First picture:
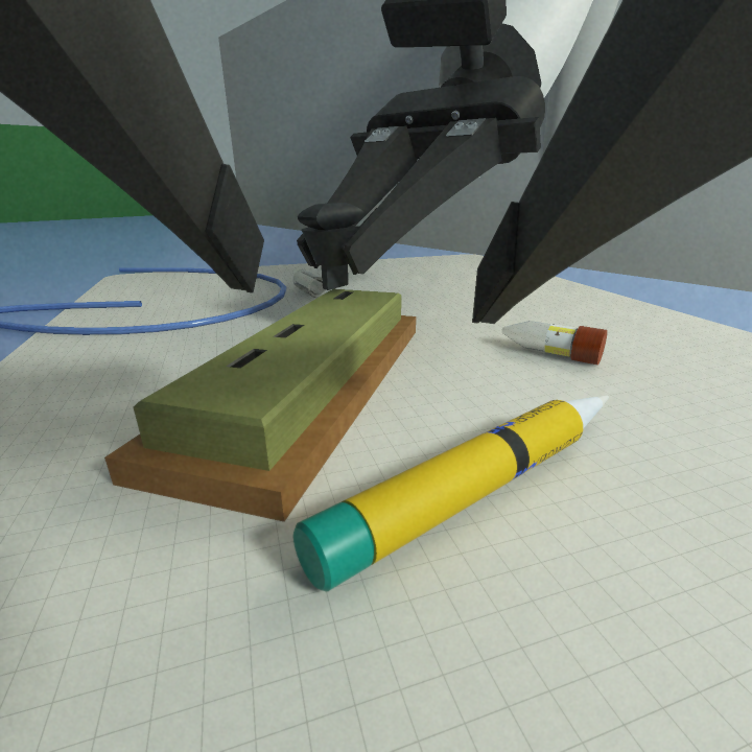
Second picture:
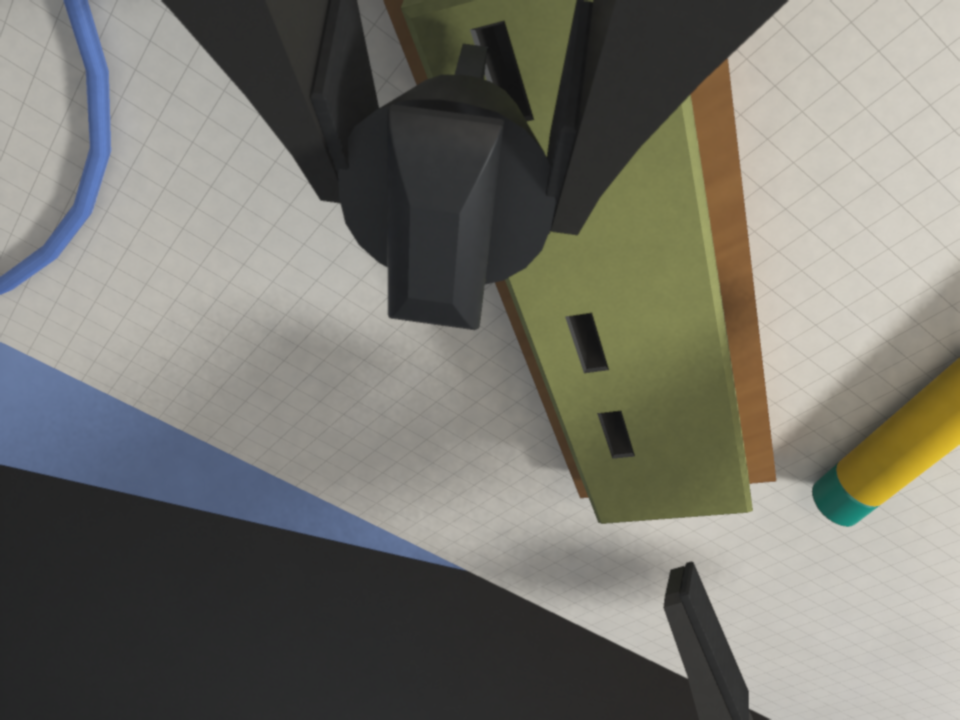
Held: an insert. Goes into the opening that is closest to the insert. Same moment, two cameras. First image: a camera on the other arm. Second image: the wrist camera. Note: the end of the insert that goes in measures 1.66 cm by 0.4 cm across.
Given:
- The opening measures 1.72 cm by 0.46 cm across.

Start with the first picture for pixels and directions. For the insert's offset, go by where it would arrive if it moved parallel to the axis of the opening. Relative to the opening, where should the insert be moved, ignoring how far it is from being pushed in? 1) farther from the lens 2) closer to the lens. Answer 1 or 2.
2

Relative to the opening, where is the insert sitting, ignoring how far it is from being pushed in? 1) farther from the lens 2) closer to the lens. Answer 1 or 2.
1

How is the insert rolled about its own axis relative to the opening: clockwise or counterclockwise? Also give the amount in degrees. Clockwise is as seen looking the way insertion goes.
Clockwise, 23°

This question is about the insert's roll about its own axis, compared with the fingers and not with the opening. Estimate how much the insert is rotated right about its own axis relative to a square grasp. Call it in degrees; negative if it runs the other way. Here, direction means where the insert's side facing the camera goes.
0

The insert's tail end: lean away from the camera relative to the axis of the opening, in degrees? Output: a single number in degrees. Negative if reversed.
0

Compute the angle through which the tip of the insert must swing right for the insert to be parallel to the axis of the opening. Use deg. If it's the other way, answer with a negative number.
-1

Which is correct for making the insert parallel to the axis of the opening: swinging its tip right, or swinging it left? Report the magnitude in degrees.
Left, 1°
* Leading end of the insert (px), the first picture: (335, 287)
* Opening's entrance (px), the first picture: (343, 295)
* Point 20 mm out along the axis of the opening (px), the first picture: (342, 258)
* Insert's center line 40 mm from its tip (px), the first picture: (331, 210)
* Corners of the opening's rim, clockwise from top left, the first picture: (334, 298), (345, 291), (352, 292), (342, 299)
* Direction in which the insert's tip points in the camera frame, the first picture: [0.01, 0.91, 0.42]
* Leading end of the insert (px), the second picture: (471, 89)
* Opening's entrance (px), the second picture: (503, 76)
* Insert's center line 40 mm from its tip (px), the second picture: (436, 240)
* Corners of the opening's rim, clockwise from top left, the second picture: (474, 32), (501, 25), (529, 117), (504, 123)
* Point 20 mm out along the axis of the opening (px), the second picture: (491, 140)
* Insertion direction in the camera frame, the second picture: [0.11, -0.72, 0.68]
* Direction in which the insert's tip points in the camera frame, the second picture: [0.11, -0.73, 0.67]
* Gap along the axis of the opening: 4.0 mm
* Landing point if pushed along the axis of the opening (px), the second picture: (474, 77)
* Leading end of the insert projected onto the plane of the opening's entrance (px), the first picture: (336, 294)
